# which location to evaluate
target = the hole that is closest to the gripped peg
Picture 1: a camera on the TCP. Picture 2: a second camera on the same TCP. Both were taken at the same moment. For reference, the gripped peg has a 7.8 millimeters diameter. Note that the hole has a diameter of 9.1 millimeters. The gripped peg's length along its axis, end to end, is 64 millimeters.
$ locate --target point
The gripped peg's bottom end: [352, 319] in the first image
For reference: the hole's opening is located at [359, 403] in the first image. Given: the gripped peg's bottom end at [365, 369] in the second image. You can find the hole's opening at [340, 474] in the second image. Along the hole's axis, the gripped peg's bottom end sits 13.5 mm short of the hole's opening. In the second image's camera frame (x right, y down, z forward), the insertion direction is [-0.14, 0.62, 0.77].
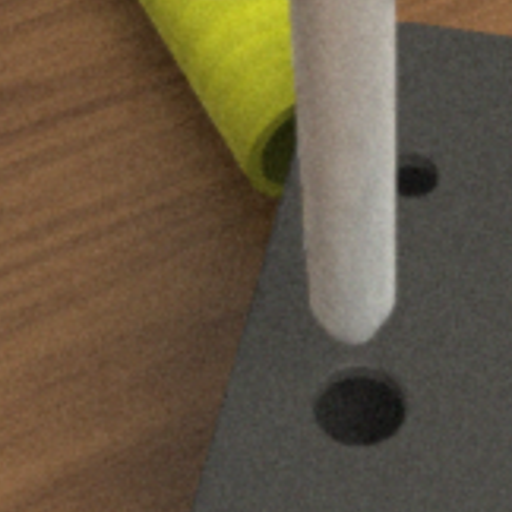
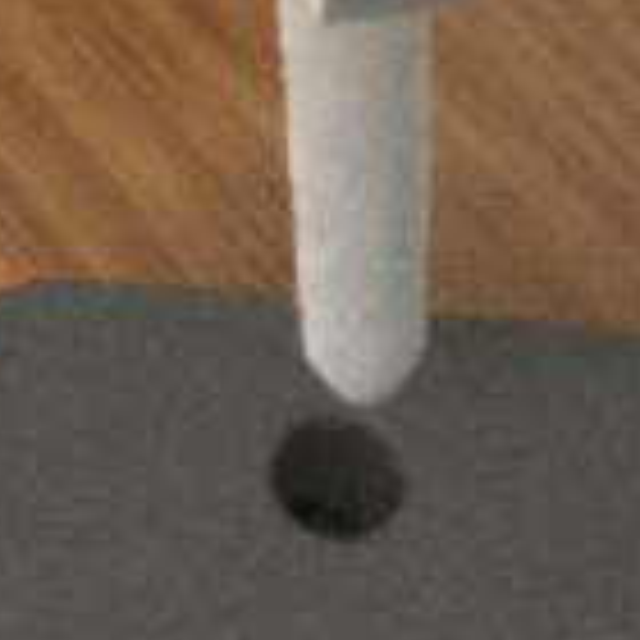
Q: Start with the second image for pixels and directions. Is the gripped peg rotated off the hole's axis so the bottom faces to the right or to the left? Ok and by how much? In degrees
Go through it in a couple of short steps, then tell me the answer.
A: Bottom at [365, 369]
30 mm back along its center line: [356, 111]
If it were straight, that would be at [437, 114]
The difference has a component of 78.5 px to the left
At about 18.02 px/mm, that's 78.5 / 18.02 = 4.4 mm
Its back end leans asin(4.4 / 30) = 8° that way, so its bottom points to the right
Answer: 8° right
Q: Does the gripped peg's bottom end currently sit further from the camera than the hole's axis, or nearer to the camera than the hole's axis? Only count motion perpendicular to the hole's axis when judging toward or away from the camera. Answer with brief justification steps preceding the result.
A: The second image: bottom at [365, 369], hole at [340, 474]
The first image: bottom at [352, 319], hole at [359, 403]
Let g be the gap along the axis, d the offset away from the second image's camera, and s the offset to the right in the second image
s ≈ -0.3 mm
In the second image it looks 6.7 mm out along the axis: 0.45 g + 0.89 d = 6.7
In the first image it looks -0.8 mm across the axis (right is positive): -0.93 d + 0.38 s = -0.8
Solving: g = 13.4 mm, d = 0.7 mm
Answer: further
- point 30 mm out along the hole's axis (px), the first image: [364, 205]
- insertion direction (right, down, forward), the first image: [-0.01, 0.74, 0.68]
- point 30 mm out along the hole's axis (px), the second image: [403, 251]
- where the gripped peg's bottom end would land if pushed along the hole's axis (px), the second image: [339, 462]
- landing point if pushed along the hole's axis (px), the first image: [350, 402]
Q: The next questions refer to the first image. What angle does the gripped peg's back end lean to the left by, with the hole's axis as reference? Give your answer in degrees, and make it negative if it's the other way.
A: 1
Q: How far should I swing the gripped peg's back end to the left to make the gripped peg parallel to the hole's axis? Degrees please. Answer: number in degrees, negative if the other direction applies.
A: -1
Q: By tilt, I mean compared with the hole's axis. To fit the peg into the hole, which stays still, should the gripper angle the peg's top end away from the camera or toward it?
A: Angle the top end 8 degrees away from the camera.
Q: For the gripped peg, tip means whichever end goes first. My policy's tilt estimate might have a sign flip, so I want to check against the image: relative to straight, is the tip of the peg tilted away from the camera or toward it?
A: The tip is tilted away from the camera.
